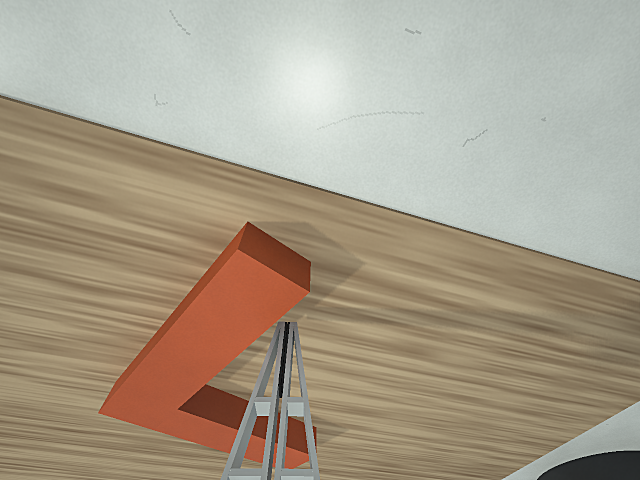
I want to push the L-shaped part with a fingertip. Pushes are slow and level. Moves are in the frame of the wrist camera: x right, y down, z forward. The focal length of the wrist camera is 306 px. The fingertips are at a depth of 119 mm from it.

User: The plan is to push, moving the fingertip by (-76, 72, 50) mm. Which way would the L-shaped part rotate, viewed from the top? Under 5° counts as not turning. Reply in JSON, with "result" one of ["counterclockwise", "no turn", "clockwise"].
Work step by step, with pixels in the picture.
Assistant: The push goes from (287, 328) to (160, 432).
In the picture, it goes mostly left.
The center of mass is at (215, 385).
The push's line passes through the center of mass.
Pushing left, through the center of mass, slides it with almost no turn.
Answer: {"result": "no turn"}

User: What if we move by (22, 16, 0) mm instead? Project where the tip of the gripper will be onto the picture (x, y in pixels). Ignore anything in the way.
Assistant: (345, 368)
